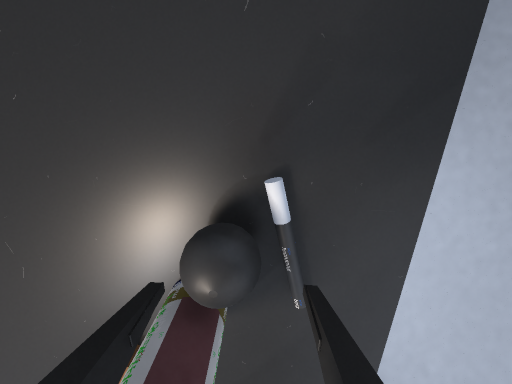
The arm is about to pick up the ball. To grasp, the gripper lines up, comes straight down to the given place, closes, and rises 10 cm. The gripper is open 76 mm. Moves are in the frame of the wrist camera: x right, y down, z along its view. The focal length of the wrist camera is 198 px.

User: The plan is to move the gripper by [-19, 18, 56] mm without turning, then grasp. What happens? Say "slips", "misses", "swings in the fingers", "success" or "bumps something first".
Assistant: success

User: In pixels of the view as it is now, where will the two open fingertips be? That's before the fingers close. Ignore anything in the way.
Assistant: [172, 276] and [263, 277]

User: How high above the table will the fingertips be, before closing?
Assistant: 42 mm

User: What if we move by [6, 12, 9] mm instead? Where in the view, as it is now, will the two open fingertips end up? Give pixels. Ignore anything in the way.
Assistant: [182, 299] and [310, 302]
